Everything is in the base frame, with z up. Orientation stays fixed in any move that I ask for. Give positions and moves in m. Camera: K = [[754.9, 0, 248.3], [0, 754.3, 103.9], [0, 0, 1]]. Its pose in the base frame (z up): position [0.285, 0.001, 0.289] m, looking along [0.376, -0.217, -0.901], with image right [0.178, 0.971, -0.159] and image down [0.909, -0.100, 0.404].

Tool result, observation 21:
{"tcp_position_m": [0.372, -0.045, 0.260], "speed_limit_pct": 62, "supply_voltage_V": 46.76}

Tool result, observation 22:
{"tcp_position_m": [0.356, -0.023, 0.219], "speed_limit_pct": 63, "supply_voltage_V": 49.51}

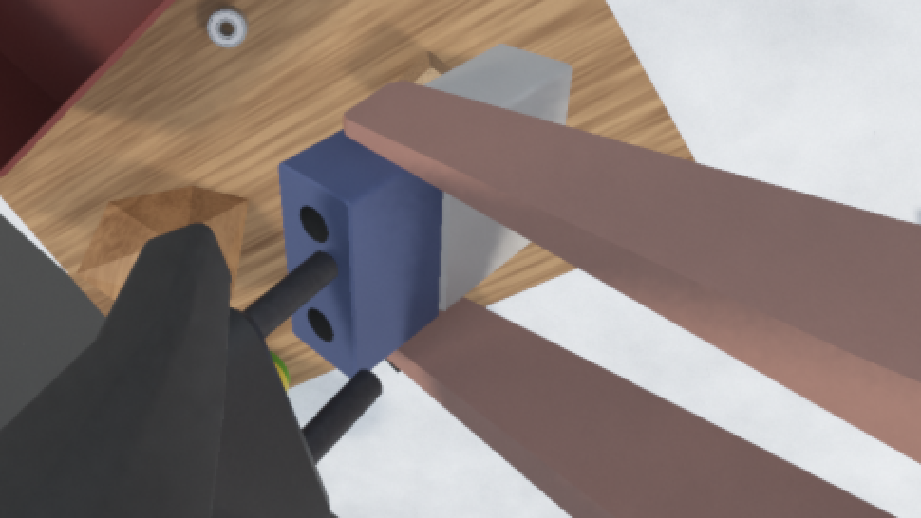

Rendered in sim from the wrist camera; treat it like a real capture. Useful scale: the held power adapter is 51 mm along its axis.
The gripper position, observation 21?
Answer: [0.372, -0.045, 0.260]

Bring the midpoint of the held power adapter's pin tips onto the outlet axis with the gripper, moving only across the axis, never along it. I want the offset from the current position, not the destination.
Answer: [-0.004, -0.005, -0.004]

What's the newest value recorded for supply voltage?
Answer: 49.51 V
